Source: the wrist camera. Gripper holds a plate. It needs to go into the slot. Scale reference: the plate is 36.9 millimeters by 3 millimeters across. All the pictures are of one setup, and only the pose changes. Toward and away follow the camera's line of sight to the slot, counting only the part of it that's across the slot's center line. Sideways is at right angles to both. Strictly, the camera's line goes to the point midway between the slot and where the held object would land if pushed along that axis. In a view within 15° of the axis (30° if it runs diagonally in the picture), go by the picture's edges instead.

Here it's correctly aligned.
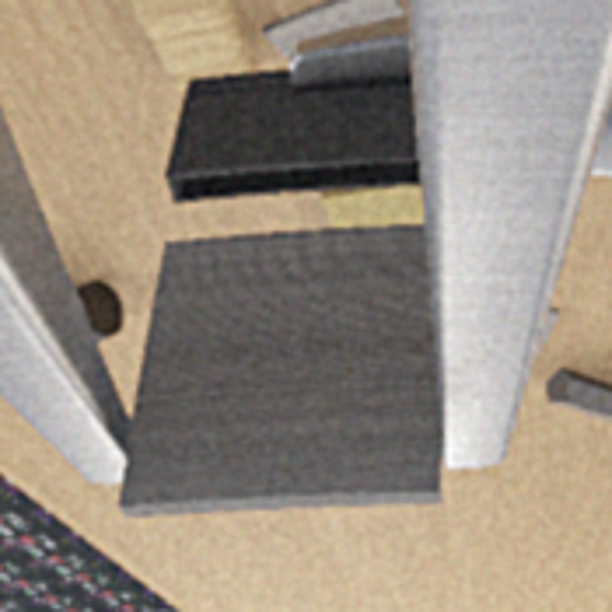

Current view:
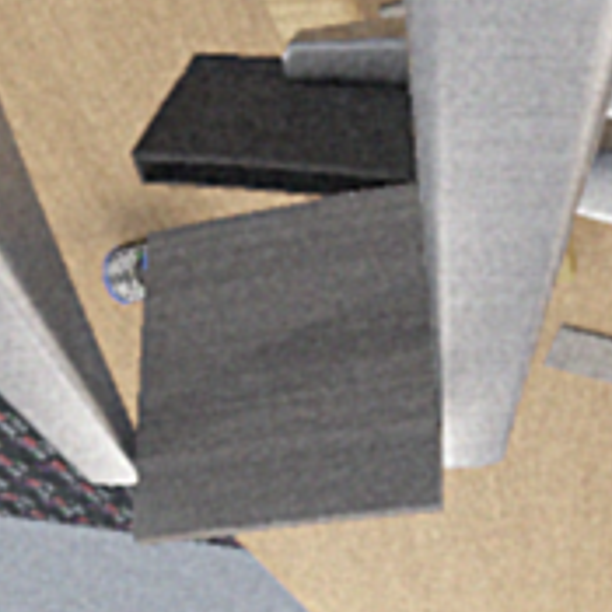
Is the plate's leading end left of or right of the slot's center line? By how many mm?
Right, 3.3 mm

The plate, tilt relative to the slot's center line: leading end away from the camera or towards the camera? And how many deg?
Towards, 6 deg
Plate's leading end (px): (285, 210)
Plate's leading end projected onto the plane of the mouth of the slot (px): (298, 184)

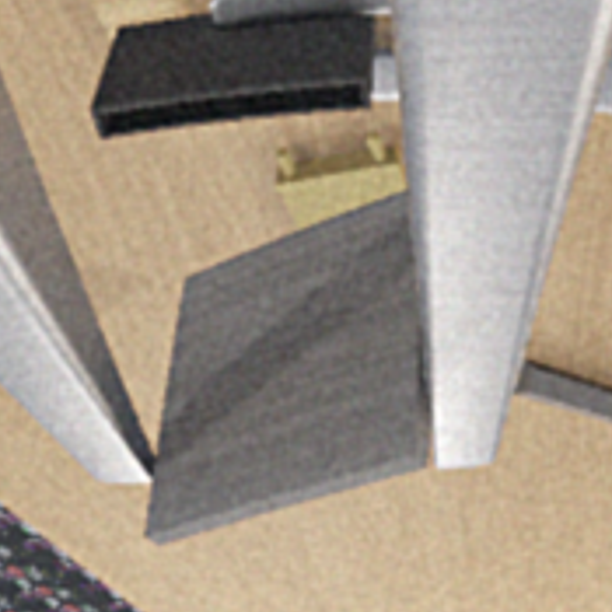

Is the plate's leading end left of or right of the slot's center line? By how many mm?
Right, 12.4 mm

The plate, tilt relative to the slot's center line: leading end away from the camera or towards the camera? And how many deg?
Towards, 2 deg

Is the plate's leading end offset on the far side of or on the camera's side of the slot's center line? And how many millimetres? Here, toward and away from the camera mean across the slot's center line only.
Far side, 3.4 mm
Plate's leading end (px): (302, 236)
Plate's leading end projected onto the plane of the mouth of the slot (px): (312, 133)

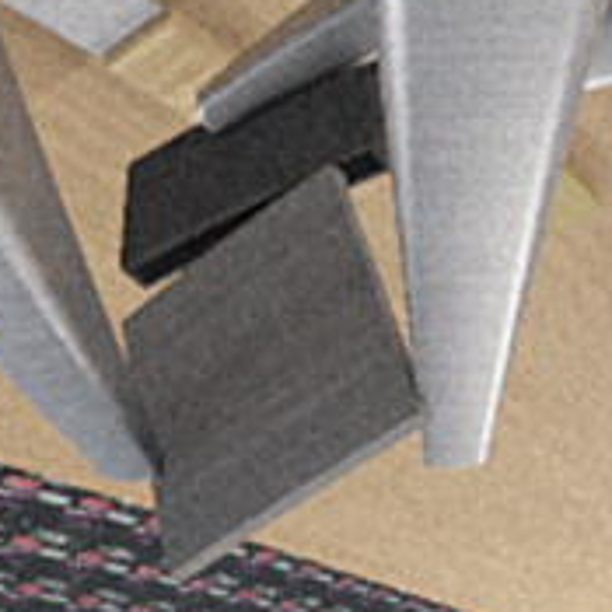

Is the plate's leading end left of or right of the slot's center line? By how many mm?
Left, 3.4 mm

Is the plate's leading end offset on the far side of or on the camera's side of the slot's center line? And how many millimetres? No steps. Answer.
Far side, 2.5 mm
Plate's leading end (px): (225, 247)
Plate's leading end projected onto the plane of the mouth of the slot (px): (225, 233)

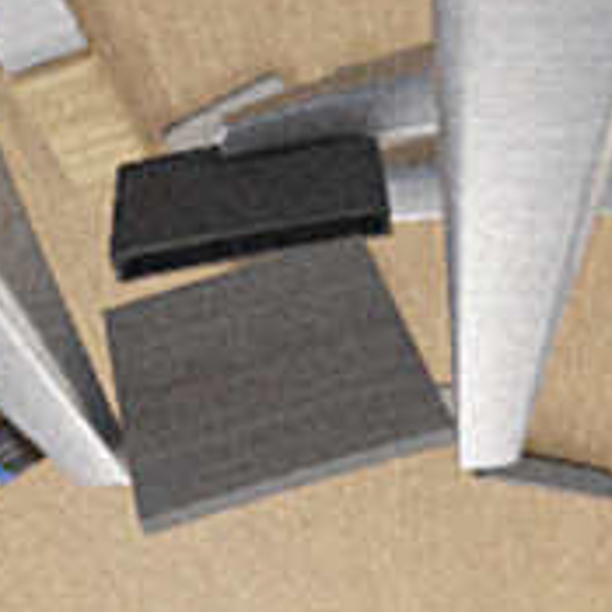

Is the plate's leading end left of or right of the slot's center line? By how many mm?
Left, 2.6 mm

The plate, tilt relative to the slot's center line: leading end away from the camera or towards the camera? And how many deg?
Away, 7 deg
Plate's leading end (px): (233, 277)
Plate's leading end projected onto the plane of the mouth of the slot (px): (232, 246)

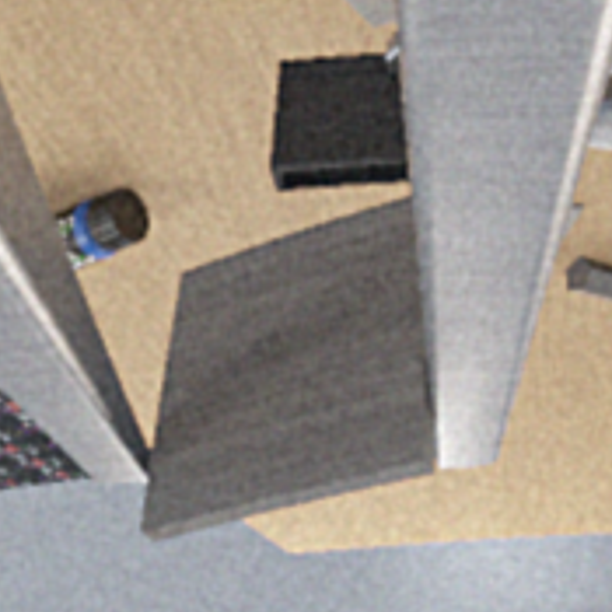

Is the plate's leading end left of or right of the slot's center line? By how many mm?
Left, 14.5 mm

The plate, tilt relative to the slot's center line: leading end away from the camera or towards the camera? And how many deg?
Away, 8 deg

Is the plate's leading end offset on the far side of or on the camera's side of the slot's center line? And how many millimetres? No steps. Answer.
Camera's side, 5.1 mm
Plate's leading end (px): (303, 236)
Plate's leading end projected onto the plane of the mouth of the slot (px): (308, 148)

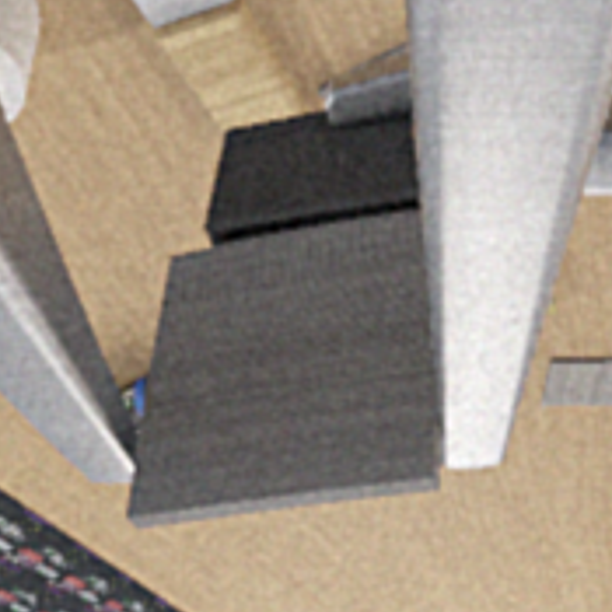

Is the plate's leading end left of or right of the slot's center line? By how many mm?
Left, 6.6 mm

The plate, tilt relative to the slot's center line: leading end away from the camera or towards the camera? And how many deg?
Towards, 4 deg

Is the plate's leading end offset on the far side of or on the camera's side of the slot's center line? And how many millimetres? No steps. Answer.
Far side, 2.8 mm
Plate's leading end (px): (303, 236)
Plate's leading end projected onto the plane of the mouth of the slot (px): (303, 230)
